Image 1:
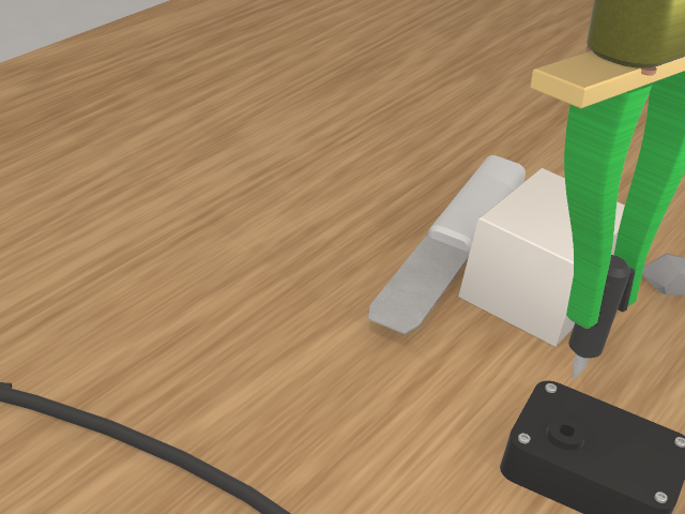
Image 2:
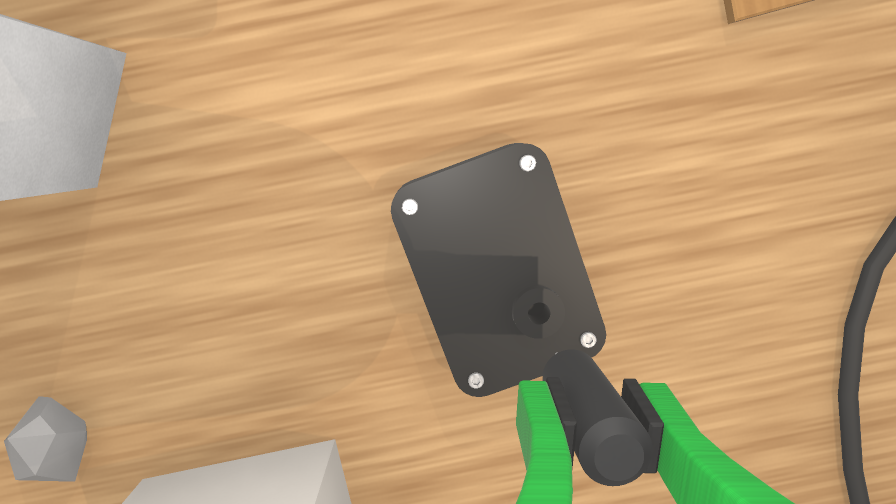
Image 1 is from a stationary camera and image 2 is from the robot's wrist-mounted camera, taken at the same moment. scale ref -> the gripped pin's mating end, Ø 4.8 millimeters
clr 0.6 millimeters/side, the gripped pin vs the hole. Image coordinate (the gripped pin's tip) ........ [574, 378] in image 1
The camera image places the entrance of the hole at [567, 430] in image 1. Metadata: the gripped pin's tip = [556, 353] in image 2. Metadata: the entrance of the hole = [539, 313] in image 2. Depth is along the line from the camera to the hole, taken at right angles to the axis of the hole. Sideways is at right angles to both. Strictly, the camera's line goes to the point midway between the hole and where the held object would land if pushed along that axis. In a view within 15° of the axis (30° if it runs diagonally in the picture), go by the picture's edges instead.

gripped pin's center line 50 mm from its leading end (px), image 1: [614, 263]
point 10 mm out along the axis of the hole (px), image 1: [574, 410]
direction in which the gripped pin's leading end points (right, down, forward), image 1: [-0.15, 0.81, 0.57]
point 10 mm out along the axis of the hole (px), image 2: [545, 323]
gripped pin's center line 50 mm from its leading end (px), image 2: [617, 455]
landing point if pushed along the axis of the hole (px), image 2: [540, 327]
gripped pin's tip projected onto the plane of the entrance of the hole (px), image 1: [558, 425]
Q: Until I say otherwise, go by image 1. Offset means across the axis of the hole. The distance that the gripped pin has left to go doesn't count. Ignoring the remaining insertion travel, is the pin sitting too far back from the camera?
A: Yes.
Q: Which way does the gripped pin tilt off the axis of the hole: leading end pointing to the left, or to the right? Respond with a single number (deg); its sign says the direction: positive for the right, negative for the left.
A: 0
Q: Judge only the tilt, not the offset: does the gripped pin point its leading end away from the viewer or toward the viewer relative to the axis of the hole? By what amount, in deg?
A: 0 deg
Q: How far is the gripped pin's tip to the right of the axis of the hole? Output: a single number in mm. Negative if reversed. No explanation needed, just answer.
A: -3.6
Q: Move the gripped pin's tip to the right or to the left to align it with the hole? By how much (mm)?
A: right, 3.6 mm
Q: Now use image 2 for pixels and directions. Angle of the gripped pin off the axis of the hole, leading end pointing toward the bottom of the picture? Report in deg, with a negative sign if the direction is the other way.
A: 0
